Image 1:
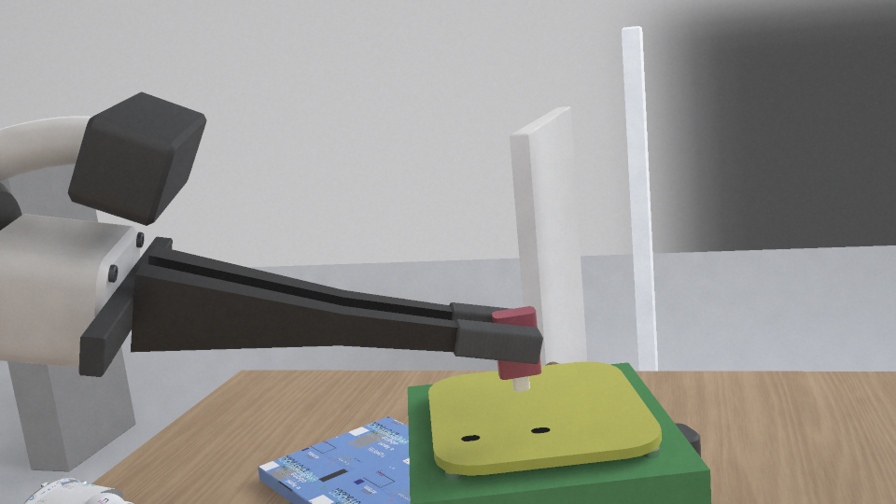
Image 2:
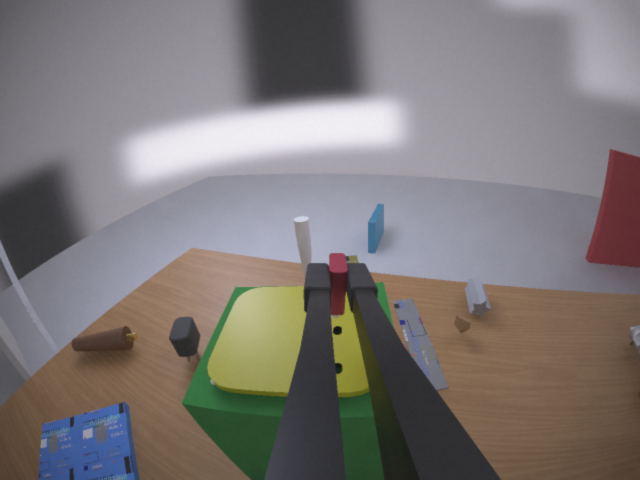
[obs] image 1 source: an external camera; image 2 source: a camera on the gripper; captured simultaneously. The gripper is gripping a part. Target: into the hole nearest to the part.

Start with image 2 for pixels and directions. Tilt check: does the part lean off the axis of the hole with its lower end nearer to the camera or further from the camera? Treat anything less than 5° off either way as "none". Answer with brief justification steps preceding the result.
If it were straight, the part would be seen about 48° from end-on
It's seen about 47° from end-on
Its tail end leans 48 - 47 = 1° nearer to the camera, so its lower end points further from the camera
So: none
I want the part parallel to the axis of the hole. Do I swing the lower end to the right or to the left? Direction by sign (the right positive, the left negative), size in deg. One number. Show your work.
Lower end at (335, 314)
20 mm back along its center line: (337, 277)
If it were straight, that would be at (333, 276)
The difference has a component of 4.3 px to the right
At about 2.53 px/mm, that's 4.3 / 2.53 = 1.7 mm
Its tail end leans asin(1.7 / 20) = 5° that way, so its lower end points to the left
So: 5
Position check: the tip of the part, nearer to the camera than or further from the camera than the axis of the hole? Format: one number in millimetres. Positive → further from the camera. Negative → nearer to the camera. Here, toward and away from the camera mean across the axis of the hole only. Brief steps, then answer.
Image 2: lower end at (335, 314), hole at (337, 330)
Image 1: lower end at (521, 389), hole at (540, 430)
Let g be the gap along the axis, d the offset away from image 2's camera, and s the offset to the right in image 2
s ≈ -0.4 mm
In image 2 it looks 7.1 mm out along the axis: 0.71 g + 0.7 d = 7.1
In image 1 it looks -5.1 mm across the axis (right is positive): 0.98 d + 0.18 s = -5.1
Solving: g = 15.1 mm, d = -5.1 mm
So: -5.1
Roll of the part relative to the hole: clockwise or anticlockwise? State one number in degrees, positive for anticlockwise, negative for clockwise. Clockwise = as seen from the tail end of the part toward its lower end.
3
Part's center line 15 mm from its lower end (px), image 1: (517, 347)
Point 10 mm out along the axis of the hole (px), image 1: (538, 402)
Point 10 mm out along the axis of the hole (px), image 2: (336, 315)
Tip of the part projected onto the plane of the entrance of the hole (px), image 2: (337, 338)
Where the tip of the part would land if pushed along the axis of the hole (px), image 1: (525, 431)
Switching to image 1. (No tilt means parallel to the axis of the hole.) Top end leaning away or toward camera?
toward
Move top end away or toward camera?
away
